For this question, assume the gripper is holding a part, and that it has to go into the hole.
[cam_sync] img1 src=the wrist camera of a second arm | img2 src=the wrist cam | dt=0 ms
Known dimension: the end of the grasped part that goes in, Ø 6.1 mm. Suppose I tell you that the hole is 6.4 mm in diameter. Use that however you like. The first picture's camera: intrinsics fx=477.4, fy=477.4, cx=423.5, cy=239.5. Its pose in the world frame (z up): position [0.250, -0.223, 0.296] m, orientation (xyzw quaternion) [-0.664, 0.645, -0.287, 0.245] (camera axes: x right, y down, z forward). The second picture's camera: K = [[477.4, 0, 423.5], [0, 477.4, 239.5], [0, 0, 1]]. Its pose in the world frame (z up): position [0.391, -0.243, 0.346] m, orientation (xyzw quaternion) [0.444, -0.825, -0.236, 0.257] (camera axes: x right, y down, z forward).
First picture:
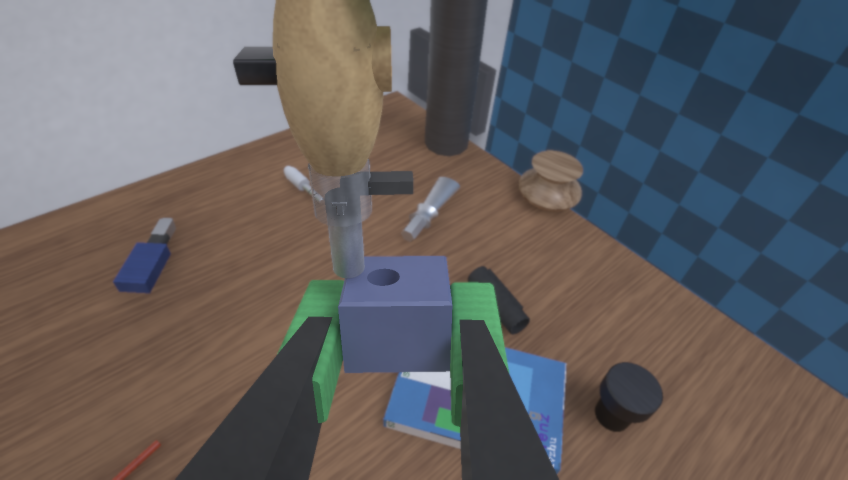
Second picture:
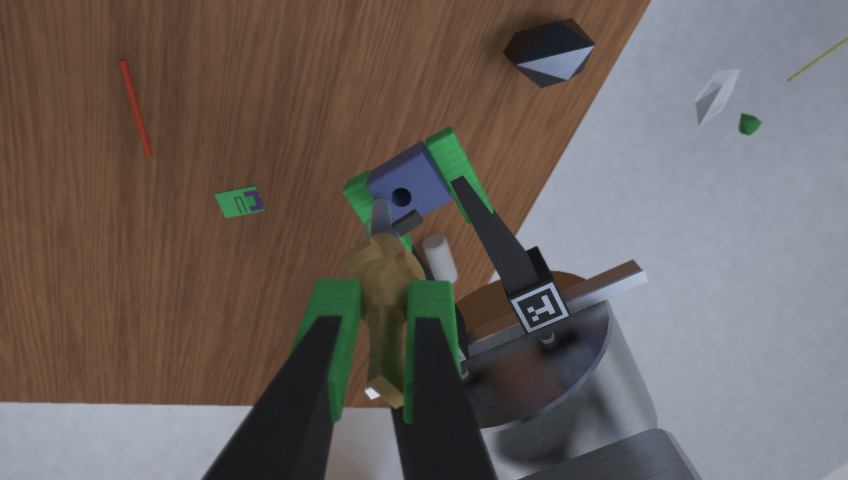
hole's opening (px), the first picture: (383, 277)
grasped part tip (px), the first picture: (349, 268)
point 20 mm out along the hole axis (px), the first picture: (379, 179)
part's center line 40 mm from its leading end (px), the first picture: (328, 56)
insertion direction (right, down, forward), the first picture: [0.00, 0.89, 0.46]
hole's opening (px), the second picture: (401, 197)
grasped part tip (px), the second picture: (381, 206)
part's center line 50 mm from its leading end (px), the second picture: (385, 314)
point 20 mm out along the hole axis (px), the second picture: (398, 222)
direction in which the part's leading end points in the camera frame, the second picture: [-0.10, -0.53, 0.84]
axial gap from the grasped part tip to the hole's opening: 1.3 mm
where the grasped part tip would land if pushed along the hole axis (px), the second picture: (381, 205)
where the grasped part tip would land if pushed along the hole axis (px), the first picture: (349, 274)

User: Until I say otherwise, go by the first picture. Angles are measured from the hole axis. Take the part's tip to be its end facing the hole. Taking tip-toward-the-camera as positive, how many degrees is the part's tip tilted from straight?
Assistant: -9 degrees

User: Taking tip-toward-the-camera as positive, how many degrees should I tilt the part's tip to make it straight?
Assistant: 9 degrees

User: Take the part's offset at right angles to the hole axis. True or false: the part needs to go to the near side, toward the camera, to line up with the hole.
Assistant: True

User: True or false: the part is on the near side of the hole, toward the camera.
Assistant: False

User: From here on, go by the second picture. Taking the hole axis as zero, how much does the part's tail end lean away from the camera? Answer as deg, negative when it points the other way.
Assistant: 6

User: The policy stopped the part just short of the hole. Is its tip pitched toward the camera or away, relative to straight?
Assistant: Its tip is pitched toward the camera.
